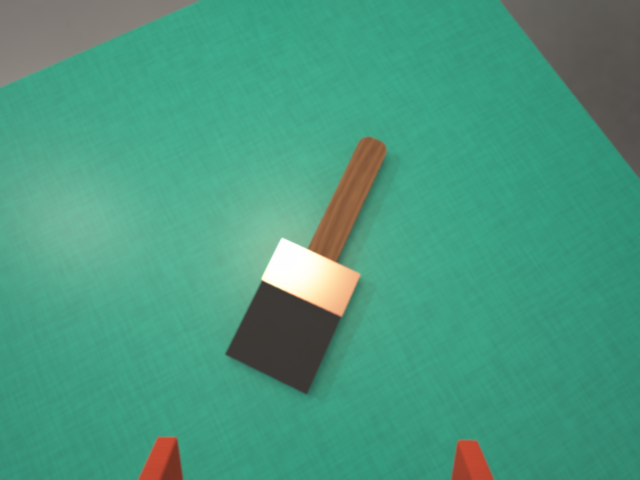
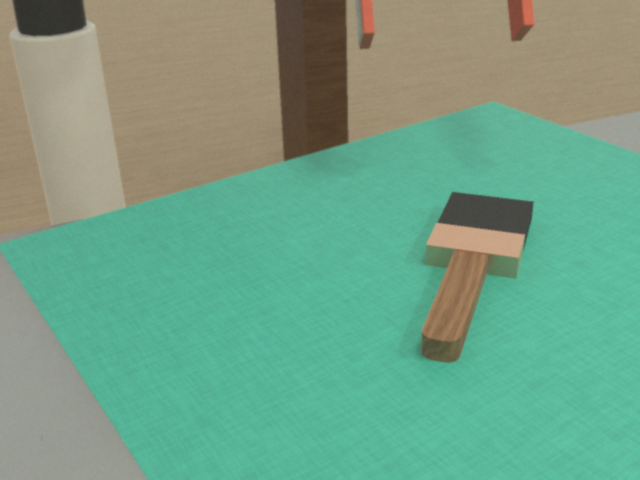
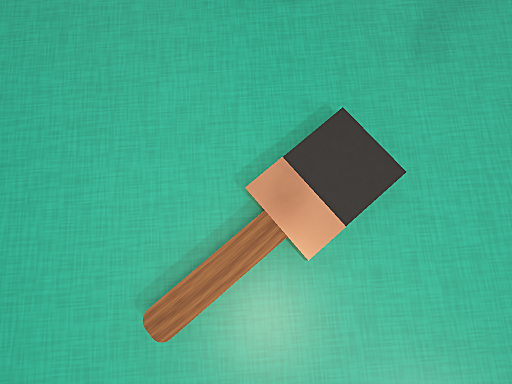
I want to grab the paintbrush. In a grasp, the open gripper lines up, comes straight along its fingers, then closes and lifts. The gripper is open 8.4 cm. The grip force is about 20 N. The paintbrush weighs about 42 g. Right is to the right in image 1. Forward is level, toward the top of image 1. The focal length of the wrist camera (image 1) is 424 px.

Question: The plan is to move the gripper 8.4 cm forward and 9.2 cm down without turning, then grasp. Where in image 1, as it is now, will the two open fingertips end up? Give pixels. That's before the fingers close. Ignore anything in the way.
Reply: (244, 260) and (391, 262)

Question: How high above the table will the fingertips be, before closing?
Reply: 1.2 cm

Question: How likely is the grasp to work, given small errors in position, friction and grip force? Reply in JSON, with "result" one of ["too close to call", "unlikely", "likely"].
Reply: {"result": "likely"}
